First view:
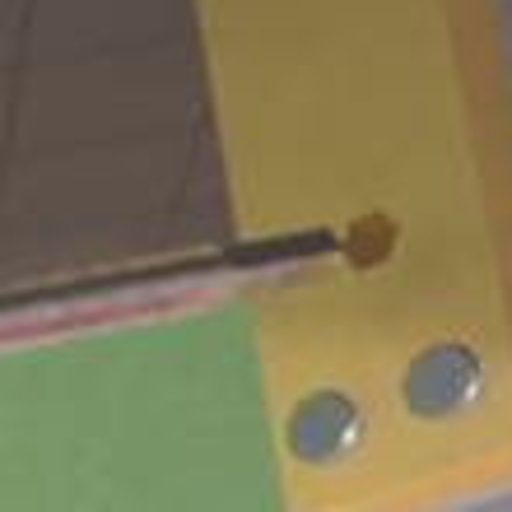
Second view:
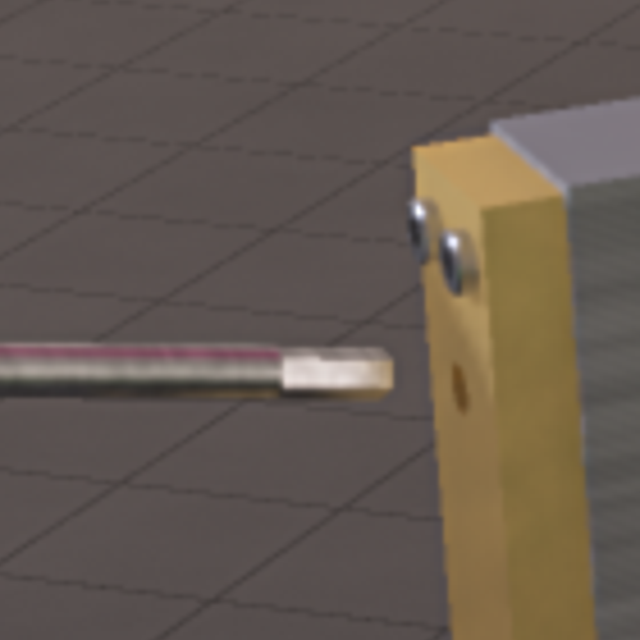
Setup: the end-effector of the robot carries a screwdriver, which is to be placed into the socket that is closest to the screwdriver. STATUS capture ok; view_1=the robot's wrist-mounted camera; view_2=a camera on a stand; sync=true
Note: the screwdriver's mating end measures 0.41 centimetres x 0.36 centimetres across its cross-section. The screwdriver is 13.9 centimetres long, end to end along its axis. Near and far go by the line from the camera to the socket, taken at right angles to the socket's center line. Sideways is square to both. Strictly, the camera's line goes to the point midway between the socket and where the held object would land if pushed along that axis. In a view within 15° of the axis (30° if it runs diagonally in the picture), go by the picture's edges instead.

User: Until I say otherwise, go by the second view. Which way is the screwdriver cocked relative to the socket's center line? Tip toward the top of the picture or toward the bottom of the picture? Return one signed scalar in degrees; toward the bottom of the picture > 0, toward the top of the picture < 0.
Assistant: 9
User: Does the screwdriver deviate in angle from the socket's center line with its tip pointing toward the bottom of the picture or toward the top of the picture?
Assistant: Down
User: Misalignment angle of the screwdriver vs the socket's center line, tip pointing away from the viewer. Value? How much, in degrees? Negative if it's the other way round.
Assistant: 17
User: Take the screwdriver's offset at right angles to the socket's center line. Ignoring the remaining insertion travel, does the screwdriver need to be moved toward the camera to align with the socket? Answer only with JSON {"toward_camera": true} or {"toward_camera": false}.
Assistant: {"toward_camera": false}
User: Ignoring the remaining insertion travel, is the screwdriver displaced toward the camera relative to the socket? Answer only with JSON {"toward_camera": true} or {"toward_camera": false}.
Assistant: {"toward_camera": true}
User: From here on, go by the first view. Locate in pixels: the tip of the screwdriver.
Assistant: [323, 255]
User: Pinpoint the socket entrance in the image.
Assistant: [369, 240]
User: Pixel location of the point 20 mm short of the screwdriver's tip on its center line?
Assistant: [93, 300]
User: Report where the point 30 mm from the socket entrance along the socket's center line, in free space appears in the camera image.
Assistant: [76, 153]
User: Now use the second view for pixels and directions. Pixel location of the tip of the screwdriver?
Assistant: [383, 374]
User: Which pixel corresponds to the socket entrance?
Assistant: [459, 390]
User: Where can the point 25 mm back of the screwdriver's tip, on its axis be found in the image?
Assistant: [94, 371]
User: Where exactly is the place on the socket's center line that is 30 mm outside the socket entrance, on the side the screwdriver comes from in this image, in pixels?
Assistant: [81, 456]
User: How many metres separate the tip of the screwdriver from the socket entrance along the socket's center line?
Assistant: 0.0059 m
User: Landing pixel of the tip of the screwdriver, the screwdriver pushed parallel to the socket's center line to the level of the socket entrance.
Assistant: [457, 361]
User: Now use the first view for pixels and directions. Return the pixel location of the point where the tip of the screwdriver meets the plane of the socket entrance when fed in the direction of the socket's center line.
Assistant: [376, 270]
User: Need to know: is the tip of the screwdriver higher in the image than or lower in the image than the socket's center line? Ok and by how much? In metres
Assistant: Lower, 0.0017 m
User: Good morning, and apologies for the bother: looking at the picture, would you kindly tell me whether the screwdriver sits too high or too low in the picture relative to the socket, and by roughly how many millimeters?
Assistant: Too low, by 1.7 mm
